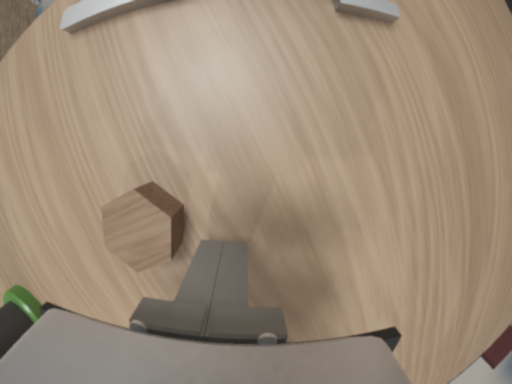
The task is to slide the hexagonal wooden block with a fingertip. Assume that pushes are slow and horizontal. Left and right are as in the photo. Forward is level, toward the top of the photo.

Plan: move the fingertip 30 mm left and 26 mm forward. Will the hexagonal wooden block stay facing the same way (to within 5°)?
No.

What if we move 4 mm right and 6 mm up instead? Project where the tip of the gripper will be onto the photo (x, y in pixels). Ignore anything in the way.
[230, 255]
